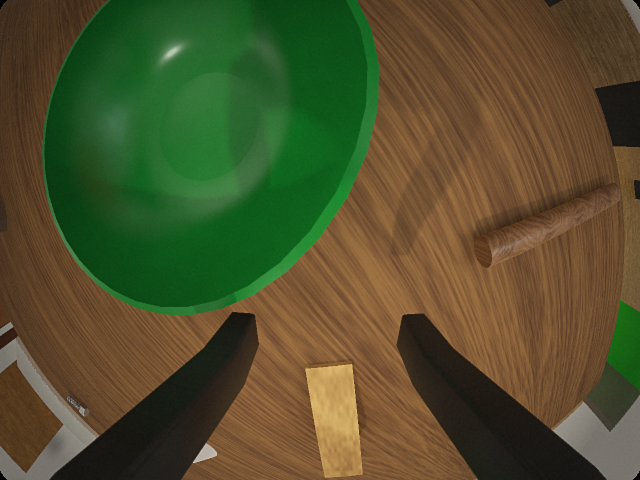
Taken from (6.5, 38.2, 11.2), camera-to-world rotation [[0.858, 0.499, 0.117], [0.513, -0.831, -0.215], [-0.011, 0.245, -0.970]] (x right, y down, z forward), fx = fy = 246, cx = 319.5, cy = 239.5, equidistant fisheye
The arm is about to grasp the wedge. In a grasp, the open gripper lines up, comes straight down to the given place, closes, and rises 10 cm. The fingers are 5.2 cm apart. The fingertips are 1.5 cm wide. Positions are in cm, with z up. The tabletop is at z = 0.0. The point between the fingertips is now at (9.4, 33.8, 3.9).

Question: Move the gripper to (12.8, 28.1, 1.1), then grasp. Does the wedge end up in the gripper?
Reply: No

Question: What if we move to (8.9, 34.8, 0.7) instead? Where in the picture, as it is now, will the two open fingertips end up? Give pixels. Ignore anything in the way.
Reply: (273, 270) and (384, 272)

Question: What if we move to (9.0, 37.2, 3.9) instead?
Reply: (291, 247) and (448, 248)

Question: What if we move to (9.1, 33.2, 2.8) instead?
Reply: (249, 320) and (375, 323)
